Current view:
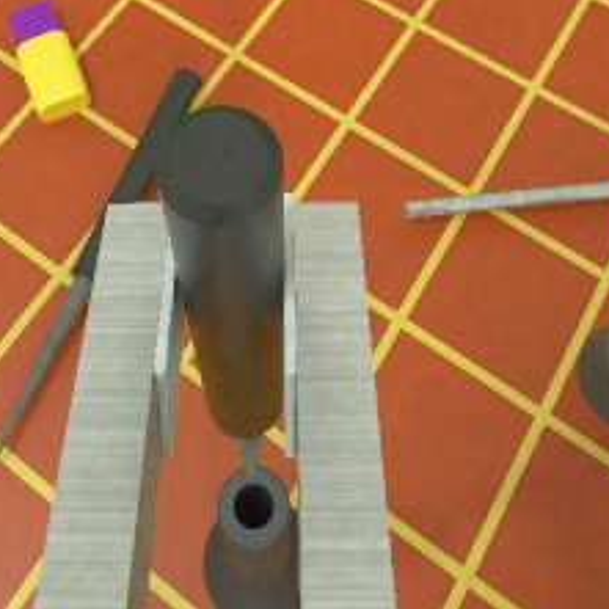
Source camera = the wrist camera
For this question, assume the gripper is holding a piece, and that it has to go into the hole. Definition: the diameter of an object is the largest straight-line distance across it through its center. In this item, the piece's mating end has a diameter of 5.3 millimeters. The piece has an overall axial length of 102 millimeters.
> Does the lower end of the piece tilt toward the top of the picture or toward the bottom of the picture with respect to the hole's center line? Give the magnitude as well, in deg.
0 deg
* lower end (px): (253, 475)
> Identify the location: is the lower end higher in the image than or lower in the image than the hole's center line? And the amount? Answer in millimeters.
2.4 mm higher
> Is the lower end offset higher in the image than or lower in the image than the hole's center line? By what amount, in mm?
2.4 mm higher
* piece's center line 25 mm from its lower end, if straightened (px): (249, 434)
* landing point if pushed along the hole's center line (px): (254, 487)
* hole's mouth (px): (253, 506)
